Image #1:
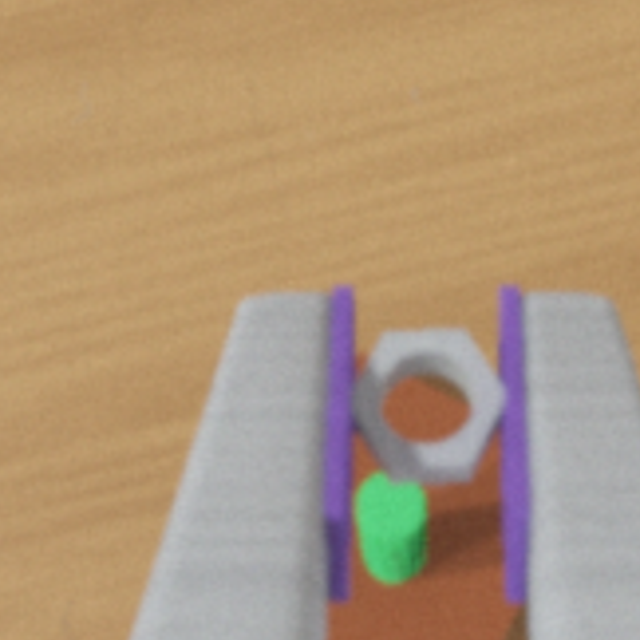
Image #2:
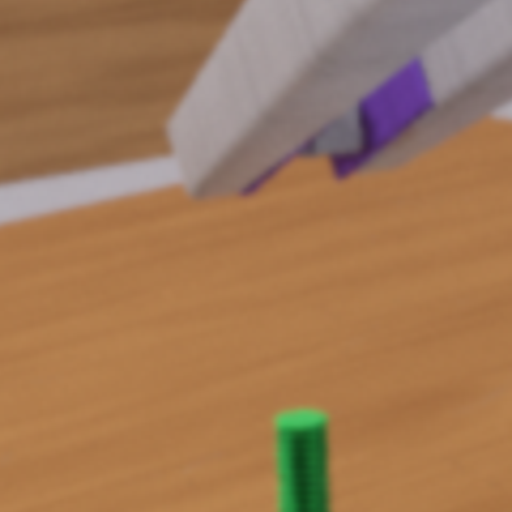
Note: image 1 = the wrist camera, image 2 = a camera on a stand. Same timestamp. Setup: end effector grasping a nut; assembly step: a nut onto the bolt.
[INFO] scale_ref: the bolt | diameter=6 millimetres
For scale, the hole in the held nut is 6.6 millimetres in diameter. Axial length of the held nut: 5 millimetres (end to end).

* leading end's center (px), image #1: [427, 417]
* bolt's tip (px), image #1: [391, 504]
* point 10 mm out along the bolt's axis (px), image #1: [389, 478]
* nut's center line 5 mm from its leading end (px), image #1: [427, 398]
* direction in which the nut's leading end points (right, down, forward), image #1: [0.00, 0.41, 0.91]
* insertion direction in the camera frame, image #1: [0.00, 0.39, 0.92]
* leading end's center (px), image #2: [313, 149]
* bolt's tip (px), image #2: [301, 417]
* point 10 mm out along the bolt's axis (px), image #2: [297, 326]
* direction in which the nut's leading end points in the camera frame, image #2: [0.06, 0.96, 0.28]
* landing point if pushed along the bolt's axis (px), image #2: [323, 411]
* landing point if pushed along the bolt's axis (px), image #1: [426, 500]
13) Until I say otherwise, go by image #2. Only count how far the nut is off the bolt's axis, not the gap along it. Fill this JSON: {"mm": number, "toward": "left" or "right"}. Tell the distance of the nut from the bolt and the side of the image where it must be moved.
{"mm": 2, "toward": "left"}
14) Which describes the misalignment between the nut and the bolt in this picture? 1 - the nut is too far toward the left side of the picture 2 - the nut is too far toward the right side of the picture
2
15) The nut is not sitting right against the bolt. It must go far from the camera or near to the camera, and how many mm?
Near to the camera, by 2 mm.
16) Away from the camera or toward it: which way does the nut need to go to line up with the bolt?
toward
